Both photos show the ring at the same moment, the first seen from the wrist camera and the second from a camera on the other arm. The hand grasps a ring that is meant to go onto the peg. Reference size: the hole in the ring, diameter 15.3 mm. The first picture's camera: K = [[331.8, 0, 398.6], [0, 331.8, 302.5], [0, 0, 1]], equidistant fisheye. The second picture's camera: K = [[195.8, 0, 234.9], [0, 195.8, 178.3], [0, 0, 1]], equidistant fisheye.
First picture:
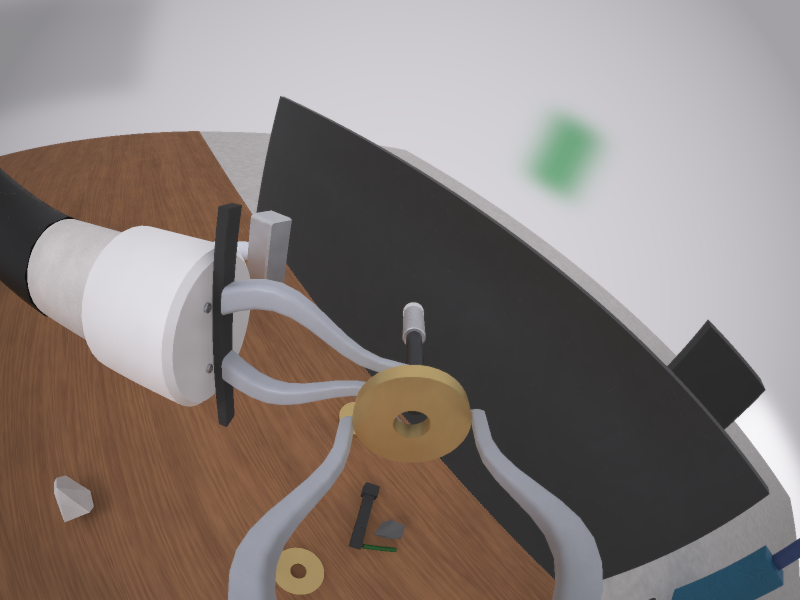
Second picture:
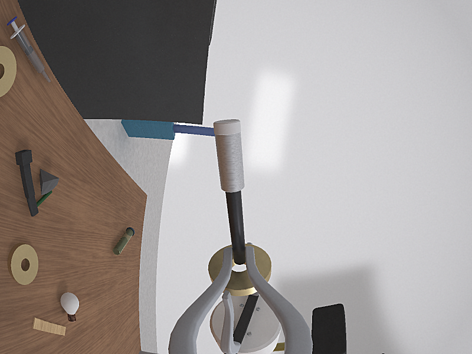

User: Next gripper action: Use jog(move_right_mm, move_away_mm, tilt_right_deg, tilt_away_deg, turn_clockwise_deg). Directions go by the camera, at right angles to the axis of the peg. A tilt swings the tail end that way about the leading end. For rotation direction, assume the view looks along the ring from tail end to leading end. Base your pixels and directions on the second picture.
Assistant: jog(0.6, 1.5, 0, 0, 0)
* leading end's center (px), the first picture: [411, 411]
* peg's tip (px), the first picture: [415, 407]
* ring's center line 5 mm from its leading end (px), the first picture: [411, 419]
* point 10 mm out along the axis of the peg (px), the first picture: [415, 422]
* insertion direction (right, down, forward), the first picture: [0.03, -0.39, 0.92]
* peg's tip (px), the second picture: [239, 260]
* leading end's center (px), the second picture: [239, 264]
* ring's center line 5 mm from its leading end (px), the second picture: [240, 268]
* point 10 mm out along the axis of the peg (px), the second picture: [240, 268]
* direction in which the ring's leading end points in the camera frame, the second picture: [-0.09, -0.91, -0.40]
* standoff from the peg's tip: 3 mm
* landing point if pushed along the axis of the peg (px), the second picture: [239, 261]
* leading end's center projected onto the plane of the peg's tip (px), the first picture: [411, 407]
